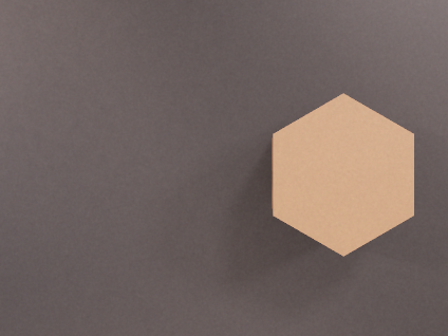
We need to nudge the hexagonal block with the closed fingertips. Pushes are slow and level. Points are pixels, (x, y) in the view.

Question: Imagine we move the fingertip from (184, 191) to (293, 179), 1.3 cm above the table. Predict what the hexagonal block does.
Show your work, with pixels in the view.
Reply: In the view, it goes mostly right.
The center of mass is at (336, 173).
The push's line passes through the center of mass.
Pushing right, through the center of mass, slides it with almost no turn.
Answer: It slides along with almost no turn.
